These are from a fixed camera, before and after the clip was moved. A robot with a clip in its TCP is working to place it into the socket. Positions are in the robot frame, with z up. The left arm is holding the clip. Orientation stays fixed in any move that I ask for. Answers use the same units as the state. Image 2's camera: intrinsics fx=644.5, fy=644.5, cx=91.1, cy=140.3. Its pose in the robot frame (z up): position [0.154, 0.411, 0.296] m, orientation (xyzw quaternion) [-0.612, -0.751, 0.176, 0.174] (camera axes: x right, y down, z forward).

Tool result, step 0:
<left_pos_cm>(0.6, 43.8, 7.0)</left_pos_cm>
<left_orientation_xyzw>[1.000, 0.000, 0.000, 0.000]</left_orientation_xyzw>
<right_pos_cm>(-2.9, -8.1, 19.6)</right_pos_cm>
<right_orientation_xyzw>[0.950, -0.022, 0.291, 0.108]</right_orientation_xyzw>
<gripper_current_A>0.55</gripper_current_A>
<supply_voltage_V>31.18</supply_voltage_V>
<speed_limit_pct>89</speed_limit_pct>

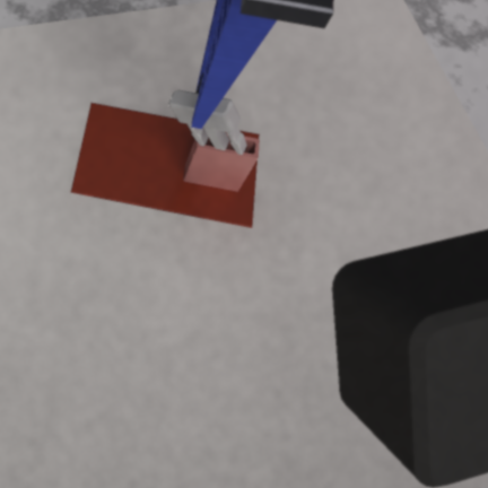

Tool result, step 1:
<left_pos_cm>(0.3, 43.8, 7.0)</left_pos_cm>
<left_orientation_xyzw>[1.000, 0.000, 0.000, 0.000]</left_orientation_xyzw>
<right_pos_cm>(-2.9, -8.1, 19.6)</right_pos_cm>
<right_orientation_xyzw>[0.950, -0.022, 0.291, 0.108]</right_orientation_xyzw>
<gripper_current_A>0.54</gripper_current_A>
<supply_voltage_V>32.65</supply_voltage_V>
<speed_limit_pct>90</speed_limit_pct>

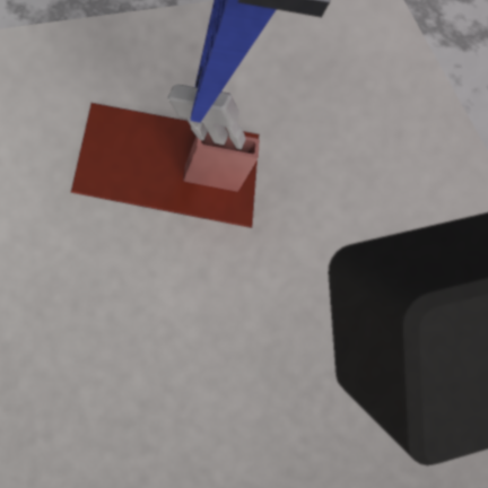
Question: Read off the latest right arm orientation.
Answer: [0.950, -0.022, 0.291, 0.108]
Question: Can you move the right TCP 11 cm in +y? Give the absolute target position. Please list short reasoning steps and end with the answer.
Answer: Now at (-2.9, -8.1, 19.6)
Move by (0.0, 11.0, 0.0)
x: -2.9 + 0.0 = -2.9
y: -8.1 + 11.0 = 2.9
z: 19.6 + 0.0 = 19.6
Answer: (-2.9, 2.9, 19.6)
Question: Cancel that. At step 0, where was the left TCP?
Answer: (0.6, 43.8, 7.0)
